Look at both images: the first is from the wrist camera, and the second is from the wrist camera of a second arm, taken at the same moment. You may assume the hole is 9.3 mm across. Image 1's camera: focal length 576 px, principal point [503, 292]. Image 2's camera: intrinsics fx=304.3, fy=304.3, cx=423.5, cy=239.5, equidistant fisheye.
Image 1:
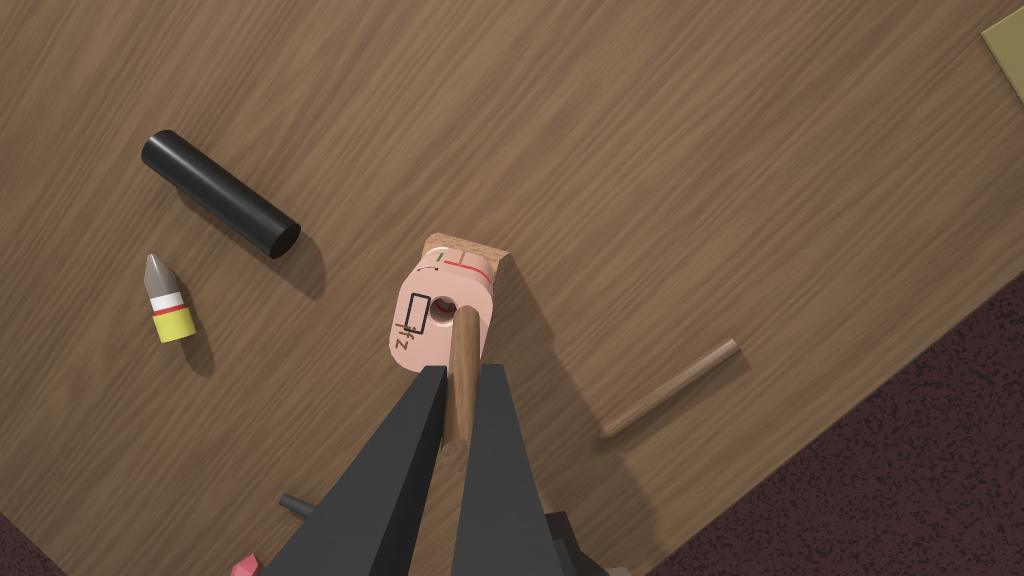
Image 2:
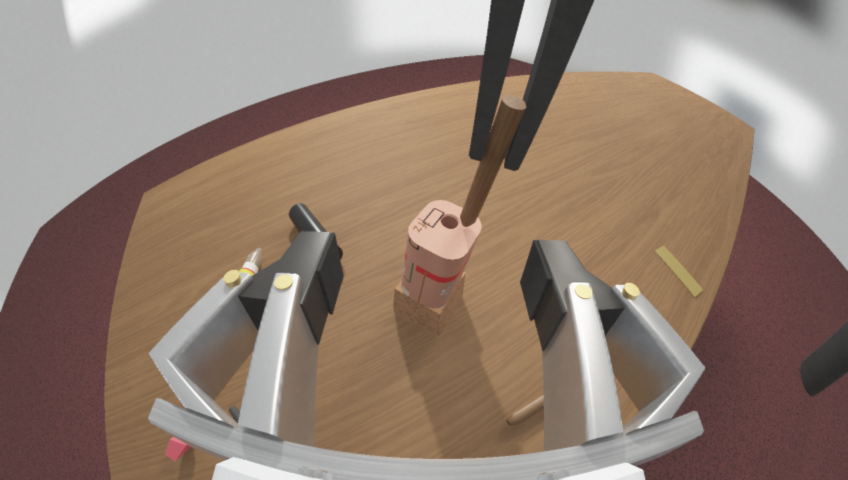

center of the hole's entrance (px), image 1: [443, 311]
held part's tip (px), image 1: [467, 311]
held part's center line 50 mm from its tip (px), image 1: [463, 391]
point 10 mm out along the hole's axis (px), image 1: [440, 319]
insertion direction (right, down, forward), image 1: [-0.01, -0.22, 0.97]
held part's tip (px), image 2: [465, 223]
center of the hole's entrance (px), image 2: [450, 221]
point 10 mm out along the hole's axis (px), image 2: [453, 207]
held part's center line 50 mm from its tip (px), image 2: [493, 154]
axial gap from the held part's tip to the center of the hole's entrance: 0.0015 m
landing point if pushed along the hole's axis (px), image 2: [465, 225]
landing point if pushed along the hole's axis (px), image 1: [467, 310]
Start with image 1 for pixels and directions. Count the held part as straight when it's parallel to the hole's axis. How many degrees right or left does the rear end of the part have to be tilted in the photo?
5° left.
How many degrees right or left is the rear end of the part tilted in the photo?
5° right.
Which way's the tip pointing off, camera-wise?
Toward the camera.
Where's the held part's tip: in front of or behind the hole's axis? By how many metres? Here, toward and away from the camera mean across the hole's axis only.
in front, 0.0028 m
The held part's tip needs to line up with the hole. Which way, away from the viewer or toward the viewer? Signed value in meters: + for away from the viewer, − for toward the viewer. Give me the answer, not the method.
0.0028
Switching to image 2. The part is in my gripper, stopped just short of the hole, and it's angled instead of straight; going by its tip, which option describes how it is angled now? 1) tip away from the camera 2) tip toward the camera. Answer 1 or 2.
1
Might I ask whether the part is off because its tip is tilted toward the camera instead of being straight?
No
